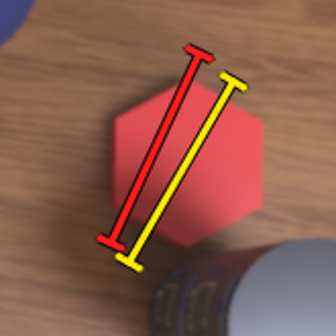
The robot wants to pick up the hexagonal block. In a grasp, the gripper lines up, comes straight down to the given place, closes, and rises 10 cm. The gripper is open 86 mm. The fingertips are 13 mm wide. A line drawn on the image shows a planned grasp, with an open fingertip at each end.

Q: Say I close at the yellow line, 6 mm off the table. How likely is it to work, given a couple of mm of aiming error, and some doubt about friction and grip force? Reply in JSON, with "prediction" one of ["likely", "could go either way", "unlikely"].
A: {"prediction": "likely"}
